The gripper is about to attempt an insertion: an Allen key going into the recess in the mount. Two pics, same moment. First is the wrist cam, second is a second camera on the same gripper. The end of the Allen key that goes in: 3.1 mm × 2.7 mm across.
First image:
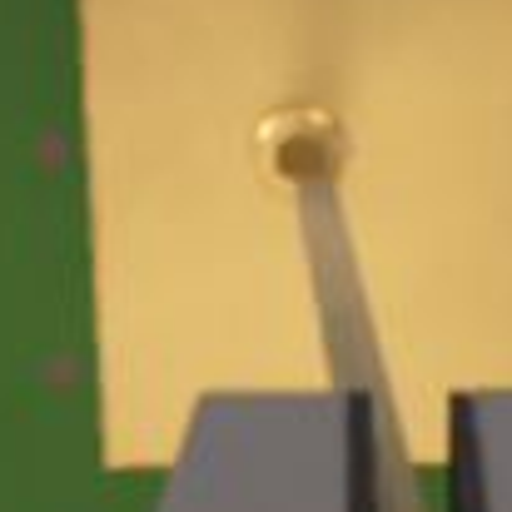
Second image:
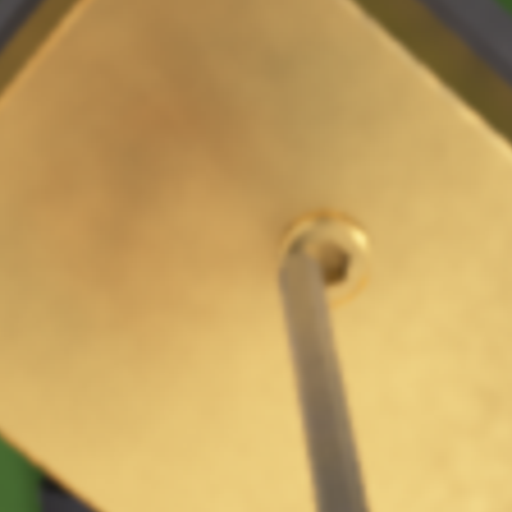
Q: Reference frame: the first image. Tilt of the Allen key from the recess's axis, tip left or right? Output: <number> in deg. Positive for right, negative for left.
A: -3
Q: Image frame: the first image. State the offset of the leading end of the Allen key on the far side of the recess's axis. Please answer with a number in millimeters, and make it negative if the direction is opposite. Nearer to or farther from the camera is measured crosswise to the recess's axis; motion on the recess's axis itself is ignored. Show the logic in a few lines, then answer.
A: The first image: tip at [315, 193], recess at [300, 158]
The second image: tip at [298, 269], recess at [325, 264]
Let g be the gap along the axis, d the offset away from the first image's camera, and s the offset to the right in the first image
s ≈ 1.1 mm
In the first image it looks 2.3 mm out along the axis: 0.34 g + 0.94 d - 0.01 s = 2.3
In the second image it looks 0.2 mm out along the axis: 0.29 g - 0.72 d + 0.63 s = 0.2
Solving: g = 2.3 mm, d = 1.6 mm
Answer: 1.6
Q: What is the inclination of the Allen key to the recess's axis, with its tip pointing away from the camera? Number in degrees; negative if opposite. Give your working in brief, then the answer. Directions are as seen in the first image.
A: If it were straight, the Allen key would be seen about 20° from end-on
It's seen about 13° from end-on
Its back end leans 20 - 13 = 7° closer to the camera, so its tip points farther from the camera
Answer: 7
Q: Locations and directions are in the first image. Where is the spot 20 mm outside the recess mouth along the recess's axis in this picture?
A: [298, 271]
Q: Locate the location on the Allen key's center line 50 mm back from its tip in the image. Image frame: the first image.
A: [371, 435]
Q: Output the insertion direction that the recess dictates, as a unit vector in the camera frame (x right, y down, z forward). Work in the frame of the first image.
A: [-0.01, -0.41, 0.91]
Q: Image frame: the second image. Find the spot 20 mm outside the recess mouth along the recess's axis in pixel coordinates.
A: [334, 358]
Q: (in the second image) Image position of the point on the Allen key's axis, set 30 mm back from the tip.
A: [337, 482]
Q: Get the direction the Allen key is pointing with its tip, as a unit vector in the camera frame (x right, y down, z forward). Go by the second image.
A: [-0.08, -0.54, 0.84]
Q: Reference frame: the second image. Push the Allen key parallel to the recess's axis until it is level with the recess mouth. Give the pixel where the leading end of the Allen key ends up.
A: [297, 259]
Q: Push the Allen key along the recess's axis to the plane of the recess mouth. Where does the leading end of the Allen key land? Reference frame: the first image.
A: [315, 181]
